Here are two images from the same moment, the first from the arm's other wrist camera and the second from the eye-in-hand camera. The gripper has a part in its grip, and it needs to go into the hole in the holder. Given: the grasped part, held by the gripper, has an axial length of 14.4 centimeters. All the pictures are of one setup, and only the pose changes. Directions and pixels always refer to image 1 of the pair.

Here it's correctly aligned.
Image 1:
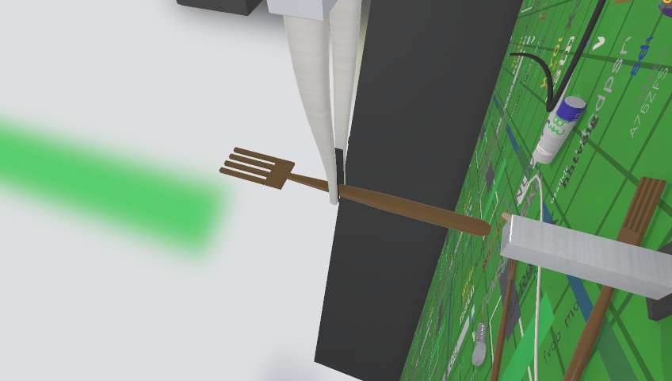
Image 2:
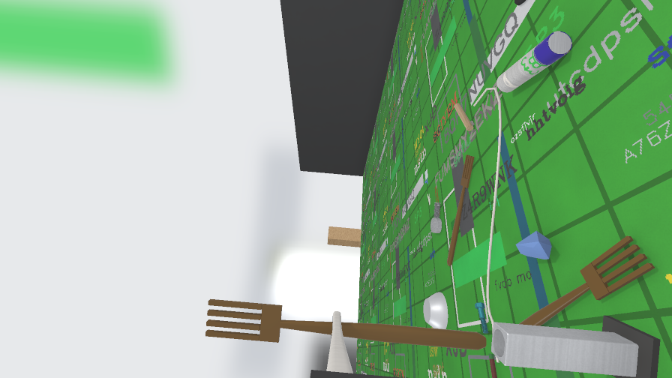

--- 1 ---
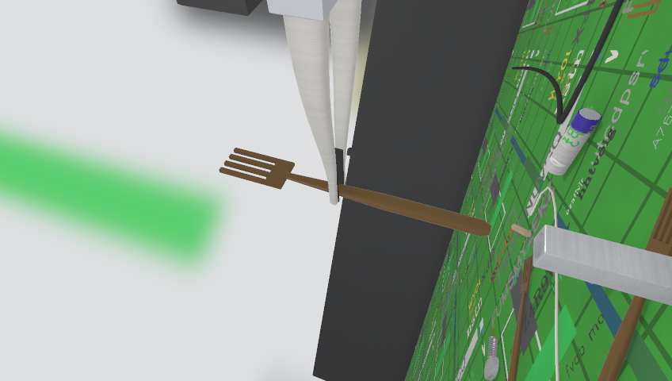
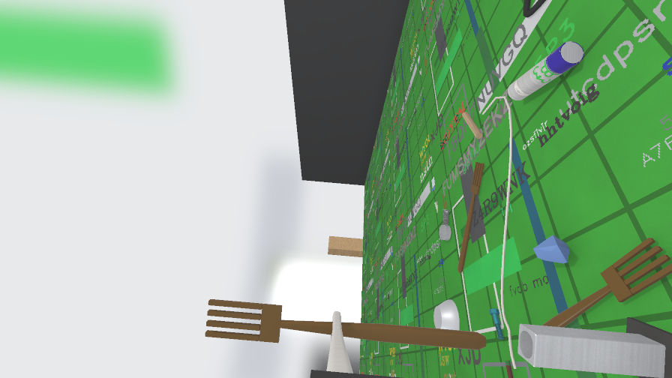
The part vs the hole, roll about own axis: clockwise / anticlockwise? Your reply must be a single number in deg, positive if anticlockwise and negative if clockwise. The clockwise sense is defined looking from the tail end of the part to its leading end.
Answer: 0

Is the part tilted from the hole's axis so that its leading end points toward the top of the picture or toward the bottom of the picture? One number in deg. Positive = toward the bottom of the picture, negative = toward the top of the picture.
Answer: 0

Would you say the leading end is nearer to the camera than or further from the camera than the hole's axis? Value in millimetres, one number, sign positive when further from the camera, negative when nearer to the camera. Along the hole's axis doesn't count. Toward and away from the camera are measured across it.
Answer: -1

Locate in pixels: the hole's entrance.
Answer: (538, 245)

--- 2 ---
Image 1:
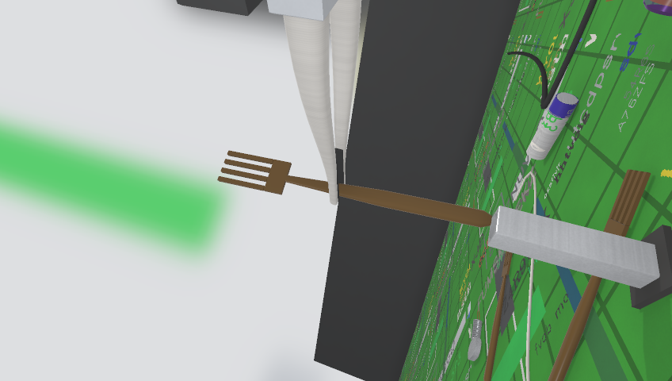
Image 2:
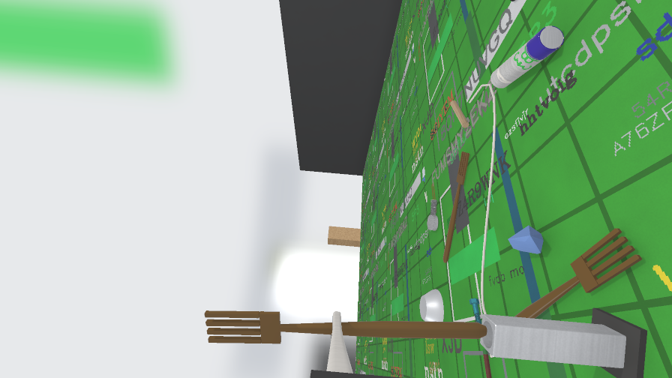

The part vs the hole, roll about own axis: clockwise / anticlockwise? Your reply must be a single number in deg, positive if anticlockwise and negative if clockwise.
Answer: -17

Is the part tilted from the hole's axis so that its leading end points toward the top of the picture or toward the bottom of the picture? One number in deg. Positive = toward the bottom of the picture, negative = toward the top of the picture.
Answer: -3

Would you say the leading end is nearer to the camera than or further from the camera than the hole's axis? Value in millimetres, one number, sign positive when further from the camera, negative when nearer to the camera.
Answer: 1

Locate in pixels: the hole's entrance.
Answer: (493, 225)
